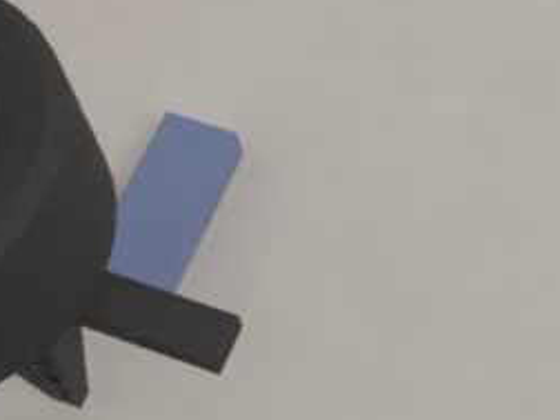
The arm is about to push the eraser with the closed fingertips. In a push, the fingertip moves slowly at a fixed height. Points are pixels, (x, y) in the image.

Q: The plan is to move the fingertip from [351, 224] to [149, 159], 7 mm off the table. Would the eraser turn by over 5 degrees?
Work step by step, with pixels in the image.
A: In the image, it goes mostly left.
The center of mass is at [163, 213].
The push's line passes above the center of mass.
Pushing left, above the center of mass, turns it counterclockwise.
Answer: Yes.
